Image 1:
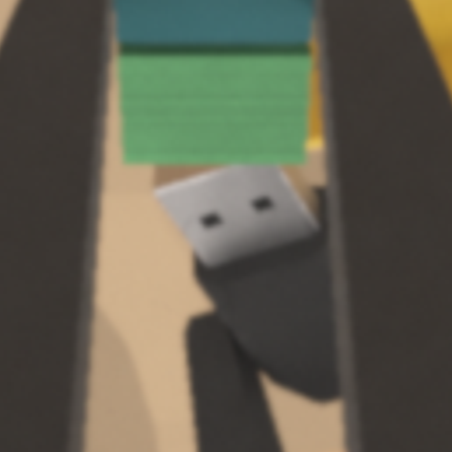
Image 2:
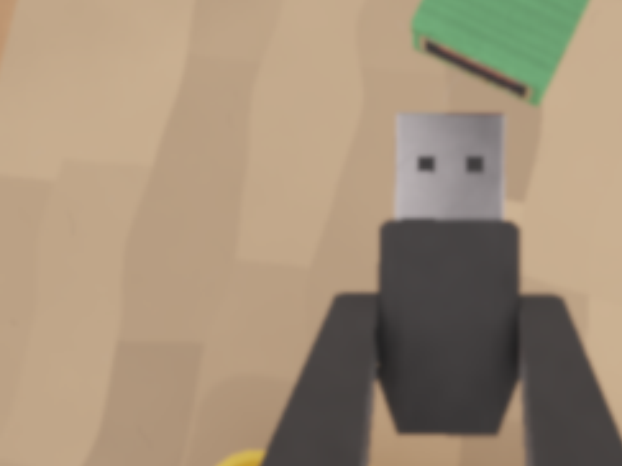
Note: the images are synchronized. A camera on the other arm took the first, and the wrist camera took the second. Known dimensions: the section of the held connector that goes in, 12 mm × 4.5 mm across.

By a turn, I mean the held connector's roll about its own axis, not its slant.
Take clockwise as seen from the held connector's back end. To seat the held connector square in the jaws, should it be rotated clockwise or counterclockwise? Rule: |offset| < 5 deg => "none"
none

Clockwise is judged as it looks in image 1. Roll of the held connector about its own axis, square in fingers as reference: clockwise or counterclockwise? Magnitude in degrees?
0 deg
